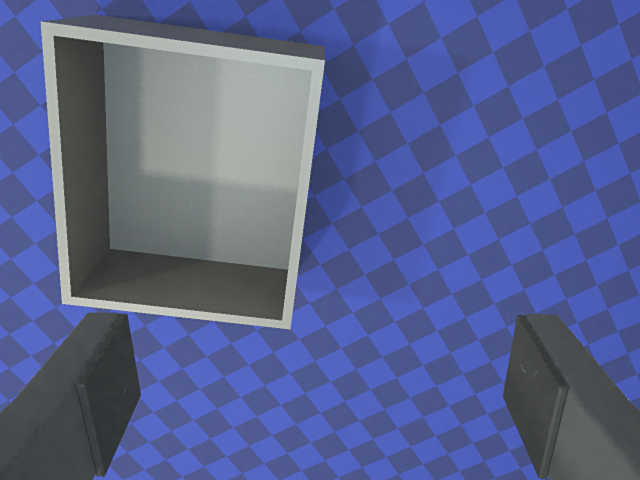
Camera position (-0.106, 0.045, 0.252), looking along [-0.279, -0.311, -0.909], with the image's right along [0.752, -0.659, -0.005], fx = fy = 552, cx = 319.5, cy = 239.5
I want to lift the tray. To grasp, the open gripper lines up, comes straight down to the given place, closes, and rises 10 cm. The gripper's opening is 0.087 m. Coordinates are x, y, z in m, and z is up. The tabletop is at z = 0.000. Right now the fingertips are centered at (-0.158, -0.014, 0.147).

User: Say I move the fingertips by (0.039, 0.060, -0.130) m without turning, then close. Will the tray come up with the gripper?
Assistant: No

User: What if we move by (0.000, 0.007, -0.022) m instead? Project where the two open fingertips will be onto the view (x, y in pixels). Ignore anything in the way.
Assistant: (139, 287) and (467, 288)

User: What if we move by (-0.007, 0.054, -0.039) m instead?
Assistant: (8, 157) and (331, 158)

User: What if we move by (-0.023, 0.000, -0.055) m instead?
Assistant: (141, 291) and (400, 292)
